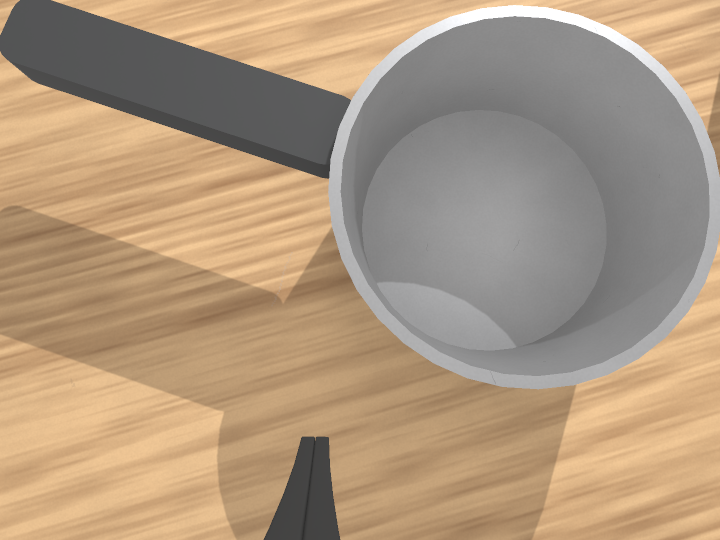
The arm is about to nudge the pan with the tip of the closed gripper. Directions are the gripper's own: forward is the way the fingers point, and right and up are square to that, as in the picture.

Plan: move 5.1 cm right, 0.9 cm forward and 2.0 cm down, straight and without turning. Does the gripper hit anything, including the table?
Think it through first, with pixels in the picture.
Path of the gripper's tip: (315, 457) to (488, 497)
Height above the table: 5.1 cm to 3.4 cm
Nothing is in the way.
Answer: No.
